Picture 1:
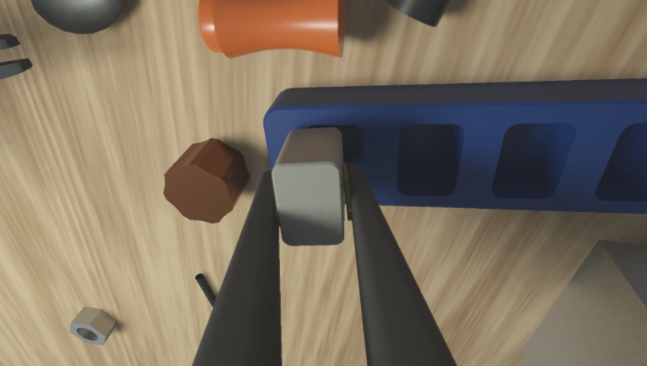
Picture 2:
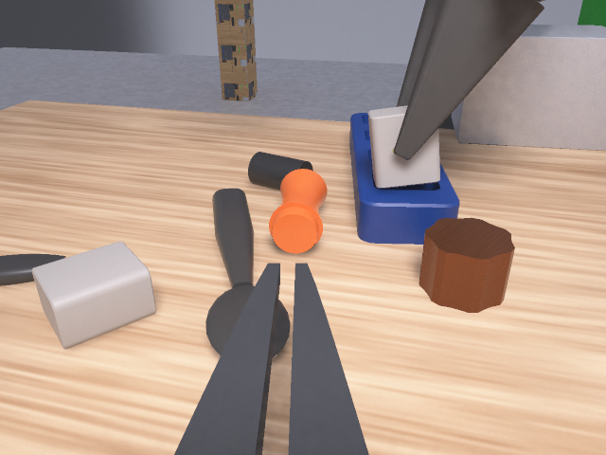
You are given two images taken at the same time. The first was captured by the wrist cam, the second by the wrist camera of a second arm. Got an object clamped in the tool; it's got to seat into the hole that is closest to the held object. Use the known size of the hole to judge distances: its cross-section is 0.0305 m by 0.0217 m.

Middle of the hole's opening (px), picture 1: (335, 161)
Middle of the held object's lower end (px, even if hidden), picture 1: (317, 164)
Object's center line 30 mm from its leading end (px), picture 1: (310, 204)
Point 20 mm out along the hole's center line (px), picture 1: (328, 192)
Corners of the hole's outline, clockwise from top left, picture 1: (303, 125), (363, 124), (364, 194), (311, 193)
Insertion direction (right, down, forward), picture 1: [0.16, -0.57, 0.81]
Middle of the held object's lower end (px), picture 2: (406, 179)
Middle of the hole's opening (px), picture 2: (405, 180)
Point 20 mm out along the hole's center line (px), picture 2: (409, 139)
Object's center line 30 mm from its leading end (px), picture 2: (401, 114)
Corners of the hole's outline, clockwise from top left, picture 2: (371, 171), (433, 172), (442, 190), (374, 189)
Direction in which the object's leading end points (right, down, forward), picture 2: [0.13, 0.92, 0.36]
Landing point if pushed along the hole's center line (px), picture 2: (405, 186)
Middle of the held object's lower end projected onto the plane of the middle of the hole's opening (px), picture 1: (318, 159)
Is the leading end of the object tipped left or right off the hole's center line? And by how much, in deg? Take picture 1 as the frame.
Left, 3°
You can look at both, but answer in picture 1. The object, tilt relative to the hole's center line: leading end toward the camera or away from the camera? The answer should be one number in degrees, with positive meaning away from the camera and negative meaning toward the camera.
9
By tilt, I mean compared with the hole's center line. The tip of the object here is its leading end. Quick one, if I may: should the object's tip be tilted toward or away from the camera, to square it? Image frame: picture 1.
Toward
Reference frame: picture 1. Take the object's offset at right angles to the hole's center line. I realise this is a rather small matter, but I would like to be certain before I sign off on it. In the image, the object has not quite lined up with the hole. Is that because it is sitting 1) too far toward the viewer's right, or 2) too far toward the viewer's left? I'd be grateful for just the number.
2
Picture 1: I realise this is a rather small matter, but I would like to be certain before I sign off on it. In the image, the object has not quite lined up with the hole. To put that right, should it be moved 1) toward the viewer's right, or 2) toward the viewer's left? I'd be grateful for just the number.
1
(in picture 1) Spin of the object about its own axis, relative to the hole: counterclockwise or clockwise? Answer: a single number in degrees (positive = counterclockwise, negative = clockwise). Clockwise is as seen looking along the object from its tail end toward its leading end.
1
